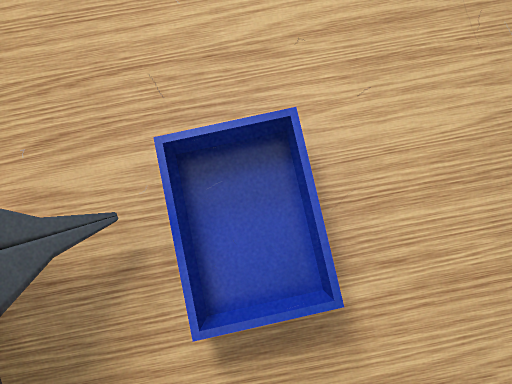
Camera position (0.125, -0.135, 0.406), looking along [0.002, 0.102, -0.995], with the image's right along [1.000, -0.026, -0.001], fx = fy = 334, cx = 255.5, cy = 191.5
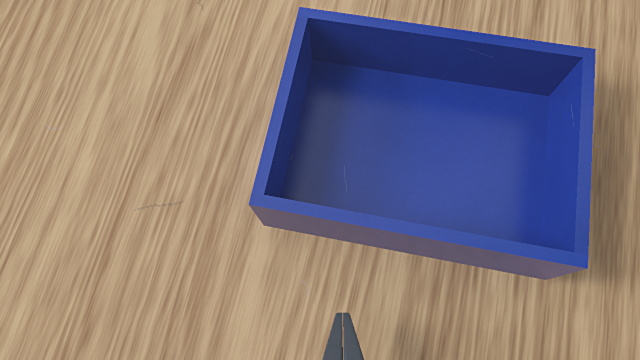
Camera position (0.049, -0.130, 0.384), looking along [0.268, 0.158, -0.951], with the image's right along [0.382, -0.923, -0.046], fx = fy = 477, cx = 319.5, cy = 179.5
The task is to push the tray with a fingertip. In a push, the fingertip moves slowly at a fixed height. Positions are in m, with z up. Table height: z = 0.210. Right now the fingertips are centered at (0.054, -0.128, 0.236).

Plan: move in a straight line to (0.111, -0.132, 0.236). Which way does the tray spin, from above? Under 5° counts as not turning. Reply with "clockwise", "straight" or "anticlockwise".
straight

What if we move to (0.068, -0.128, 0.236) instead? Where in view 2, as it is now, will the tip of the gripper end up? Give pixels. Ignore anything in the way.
(359, 273)
